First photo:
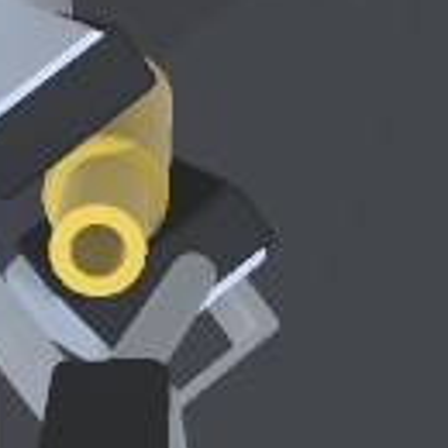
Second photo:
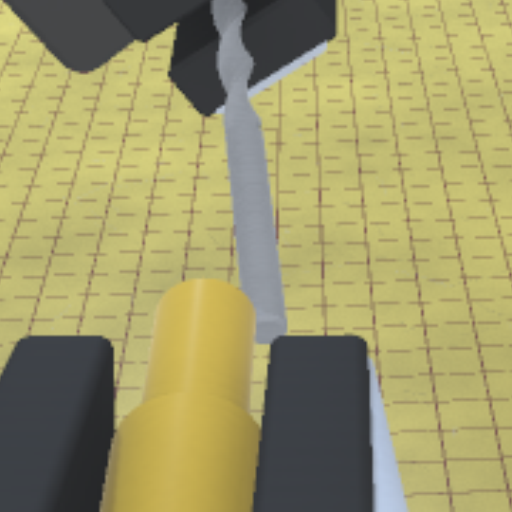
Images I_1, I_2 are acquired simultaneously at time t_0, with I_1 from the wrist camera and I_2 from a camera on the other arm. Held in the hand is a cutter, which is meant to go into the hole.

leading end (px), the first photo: (194, 273)
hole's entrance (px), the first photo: (97, 250)
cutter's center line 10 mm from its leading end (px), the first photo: (163, 320)
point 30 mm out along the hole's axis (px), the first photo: (75, 401)
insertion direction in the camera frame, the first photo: [-0.03, -0.21, 0.98]
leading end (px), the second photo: (266, 332)
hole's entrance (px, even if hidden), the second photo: (205, 319)
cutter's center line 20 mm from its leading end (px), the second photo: (247, 160)
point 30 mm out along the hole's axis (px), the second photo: (229, 111)
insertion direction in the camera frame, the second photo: [0.02, 0.48, -0.88]
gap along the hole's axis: 6.5 mm
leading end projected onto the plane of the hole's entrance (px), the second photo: (263, 386)
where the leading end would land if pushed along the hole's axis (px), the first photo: (195, 246)

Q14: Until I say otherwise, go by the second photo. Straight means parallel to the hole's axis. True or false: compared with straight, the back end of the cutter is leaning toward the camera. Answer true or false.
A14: true

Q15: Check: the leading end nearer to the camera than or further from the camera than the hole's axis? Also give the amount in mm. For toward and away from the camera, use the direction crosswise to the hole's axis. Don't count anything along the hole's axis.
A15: 5.8 mm further

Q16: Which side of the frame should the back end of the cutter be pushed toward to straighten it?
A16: Right

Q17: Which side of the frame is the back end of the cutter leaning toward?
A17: Left

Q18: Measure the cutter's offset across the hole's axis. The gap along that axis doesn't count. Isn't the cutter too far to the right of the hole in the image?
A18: Yes

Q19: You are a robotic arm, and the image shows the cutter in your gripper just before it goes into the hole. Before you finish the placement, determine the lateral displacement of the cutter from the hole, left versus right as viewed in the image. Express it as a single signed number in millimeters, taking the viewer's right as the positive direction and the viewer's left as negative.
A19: +4.6 mm

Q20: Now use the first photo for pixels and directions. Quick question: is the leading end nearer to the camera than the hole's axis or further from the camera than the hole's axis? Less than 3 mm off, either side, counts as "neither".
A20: neither

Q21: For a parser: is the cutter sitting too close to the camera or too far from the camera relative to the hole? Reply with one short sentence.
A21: It is too close to the camera.

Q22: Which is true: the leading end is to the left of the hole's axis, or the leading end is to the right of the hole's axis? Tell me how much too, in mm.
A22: 7.4 mm right

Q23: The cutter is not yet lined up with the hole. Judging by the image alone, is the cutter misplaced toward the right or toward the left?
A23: Toward the right
